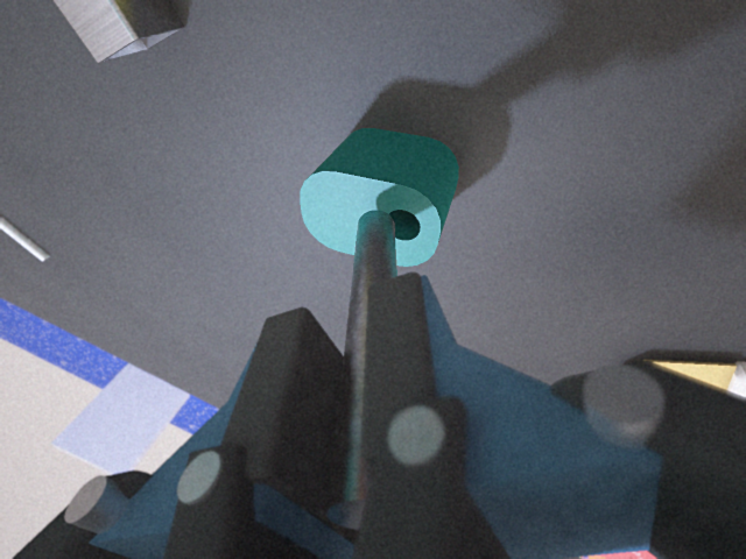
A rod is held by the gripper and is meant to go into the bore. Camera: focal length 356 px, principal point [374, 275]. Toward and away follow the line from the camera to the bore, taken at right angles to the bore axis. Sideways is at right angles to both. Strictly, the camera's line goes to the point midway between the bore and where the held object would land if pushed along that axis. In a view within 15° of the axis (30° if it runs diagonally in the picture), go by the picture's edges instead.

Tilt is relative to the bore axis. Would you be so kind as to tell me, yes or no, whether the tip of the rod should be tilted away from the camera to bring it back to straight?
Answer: No
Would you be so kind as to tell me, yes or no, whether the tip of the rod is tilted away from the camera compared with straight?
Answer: Yes
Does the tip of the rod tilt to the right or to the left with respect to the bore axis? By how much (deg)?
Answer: 14° left
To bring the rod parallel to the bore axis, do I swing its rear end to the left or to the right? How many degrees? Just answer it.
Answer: 14° left
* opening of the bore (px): [402, 225]
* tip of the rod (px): [376, 226]
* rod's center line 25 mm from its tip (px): [374, 290]
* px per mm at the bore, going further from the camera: 3.0
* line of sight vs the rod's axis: 30°
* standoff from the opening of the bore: 5.4 mm
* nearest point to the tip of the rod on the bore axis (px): [396, 237]
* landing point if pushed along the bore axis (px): [382, 215]
